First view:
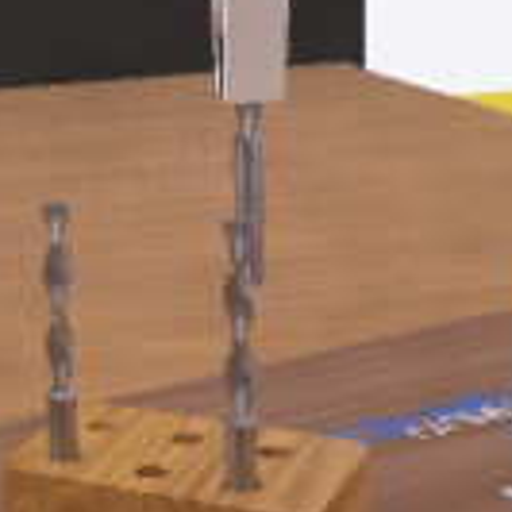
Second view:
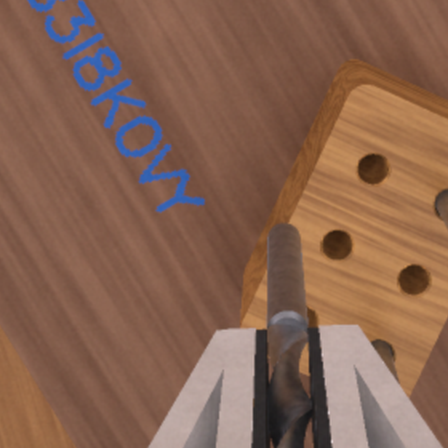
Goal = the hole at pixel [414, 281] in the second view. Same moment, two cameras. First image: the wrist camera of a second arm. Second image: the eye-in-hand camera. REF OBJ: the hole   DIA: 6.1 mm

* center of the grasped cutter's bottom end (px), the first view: (249, 283)
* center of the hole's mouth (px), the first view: (150, 470)
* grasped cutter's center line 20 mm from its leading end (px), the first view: (248, 179)
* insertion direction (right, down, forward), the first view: [0.05, 0.98, 0.19]
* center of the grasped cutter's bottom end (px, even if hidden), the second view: (284, 237)
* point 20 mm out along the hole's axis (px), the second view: (435, 338)
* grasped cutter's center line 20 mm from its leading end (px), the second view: (286, 300)
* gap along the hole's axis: 2.61 cm
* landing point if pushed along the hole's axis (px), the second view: (281, 179)
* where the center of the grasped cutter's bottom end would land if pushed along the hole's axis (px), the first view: (251, 415)

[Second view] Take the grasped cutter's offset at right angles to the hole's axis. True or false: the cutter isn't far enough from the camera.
True

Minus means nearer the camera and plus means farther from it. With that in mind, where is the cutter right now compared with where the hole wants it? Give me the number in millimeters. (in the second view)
-25.7 mm

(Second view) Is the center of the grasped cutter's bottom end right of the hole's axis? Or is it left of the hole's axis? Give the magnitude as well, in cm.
2.11 cm left

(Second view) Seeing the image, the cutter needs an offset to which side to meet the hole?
The right
